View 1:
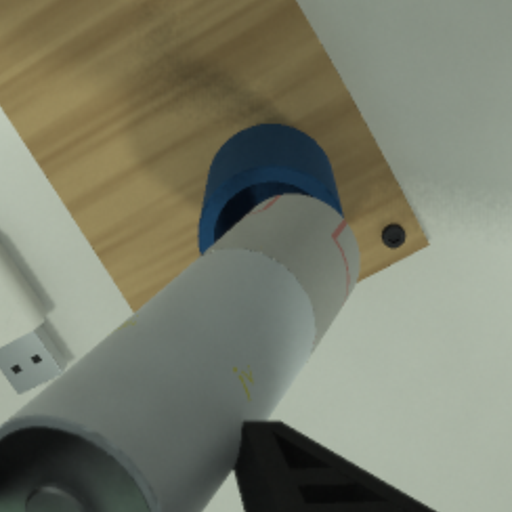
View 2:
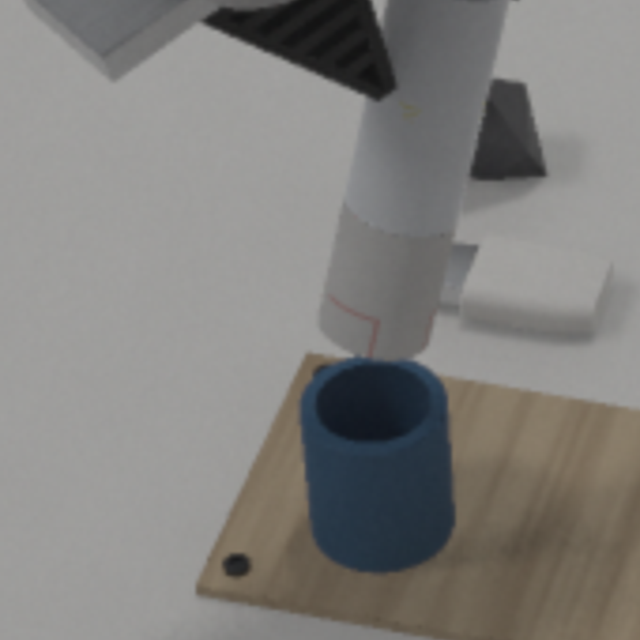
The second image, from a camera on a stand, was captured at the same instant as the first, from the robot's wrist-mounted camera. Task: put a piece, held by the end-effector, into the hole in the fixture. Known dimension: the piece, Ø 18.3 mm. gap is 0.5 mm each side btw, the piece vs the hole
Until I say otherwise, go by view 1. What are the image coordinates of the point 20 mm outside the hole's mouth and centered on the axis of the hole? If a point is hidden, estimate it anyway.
[272, 287]

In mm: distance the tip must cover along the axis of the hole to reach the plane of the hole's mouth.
21.6 mm

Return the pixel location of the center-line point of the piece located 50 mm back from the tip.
[144, 429]

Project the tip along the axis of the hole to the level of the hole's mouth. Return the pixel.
[293, 206]

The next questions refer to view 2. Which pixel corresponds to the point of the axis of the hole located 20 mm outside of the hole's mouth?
[366, 312]

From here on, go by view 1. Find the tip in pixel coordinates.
[297, 256]

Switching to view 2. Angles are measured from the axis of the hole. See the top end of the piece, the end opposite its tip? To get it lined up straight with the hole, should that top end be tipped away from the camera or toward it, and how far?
Toward the camera, 11 degrees.

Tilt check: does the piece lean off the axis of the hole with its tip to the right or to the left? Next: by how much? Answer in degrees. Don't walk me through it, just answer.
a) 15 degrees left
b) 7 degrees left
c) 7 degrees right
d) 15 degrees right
a

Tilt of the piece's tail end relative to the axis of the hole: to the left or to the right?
right

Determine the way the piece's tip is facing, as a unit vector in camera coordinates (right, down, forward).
[-0.24, 0.83, 0.50]

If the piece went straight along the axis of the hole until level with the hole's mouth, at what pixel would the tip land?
[381, 428]

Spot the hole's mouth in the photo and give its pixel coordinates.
[373, 402]

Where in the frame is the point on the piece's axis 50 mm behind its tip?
[435, 57]

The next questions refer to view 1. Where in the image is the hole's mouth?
[272, 238]

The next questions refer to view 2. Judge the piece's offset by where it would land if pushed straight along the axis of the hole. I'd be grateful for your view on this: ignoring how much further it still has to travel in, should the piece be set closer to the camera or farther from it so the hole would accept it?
farther

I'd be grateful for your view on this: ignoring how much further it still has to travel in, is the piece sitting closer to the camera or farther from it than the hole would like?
closer

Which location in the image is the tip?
[373, 331]

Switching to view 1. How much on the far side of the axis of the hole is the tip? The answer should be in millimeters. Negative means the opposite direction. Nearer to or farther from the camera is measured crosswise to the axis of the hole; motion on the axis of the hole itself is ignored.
-5.3

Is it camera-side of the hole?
Yes.
